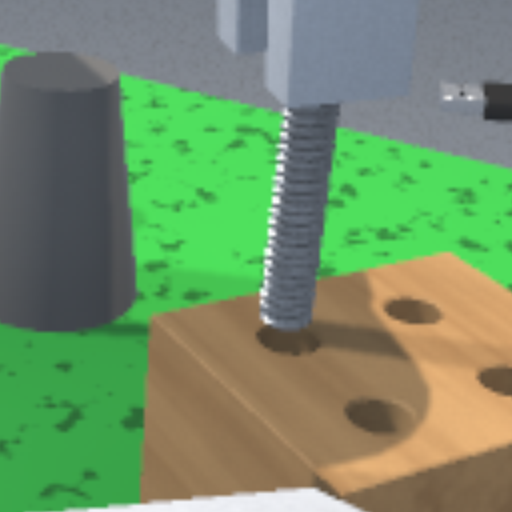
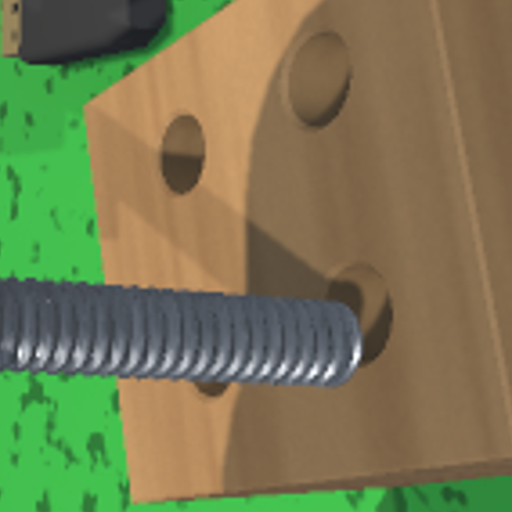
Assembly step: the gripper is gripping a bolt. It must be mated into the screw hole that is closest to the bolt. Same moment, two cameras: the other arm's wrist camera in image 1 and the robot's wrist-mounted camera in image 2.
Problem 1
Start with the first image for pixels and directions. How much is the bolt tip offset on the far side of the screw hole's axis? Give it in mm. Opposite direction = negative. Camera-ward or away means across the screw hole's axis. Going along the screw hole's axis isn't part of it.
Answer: 2.5
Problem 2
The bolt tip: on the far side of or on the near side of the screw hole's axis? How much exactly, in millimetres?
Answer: 2.5 mm to the far side
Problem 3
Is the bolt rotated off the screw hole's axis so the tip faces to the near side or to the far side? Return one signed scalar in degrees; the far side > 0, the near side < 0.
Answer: 3.5
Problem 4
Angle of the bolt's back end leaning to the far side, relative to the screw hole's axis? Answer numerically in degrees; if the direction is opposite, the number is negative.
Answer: -3.5
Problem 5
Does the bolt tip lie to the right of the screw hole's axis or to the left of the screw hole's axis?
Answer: Left
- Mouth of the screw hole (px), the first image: (290, 338)
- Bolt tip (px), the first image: (285, 316)
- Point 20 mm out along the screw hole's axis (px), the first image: (302, 211)
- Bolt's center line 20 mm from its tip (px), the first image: (300, 194)
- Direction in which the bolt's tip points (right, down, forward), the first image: [-0.09, 0.90, 0.43]
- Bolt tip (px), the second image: (334, 344)
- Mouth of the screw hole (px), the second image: (352, 313)
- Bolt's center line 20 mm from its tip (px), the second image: (140, 332)
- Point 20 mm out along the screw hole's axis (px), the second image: (160, 315)
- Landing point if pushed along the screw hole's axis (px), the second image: (352, 344)
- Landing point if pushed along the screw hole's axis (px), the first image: (284, 328)
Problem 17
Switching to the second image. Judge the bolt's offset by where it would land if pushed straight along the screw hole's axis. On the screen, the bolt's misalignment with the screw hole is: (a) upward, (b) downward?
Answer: (b) downward
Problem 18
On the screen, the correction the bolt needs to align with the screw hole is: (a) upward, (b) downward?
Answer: (a) upward
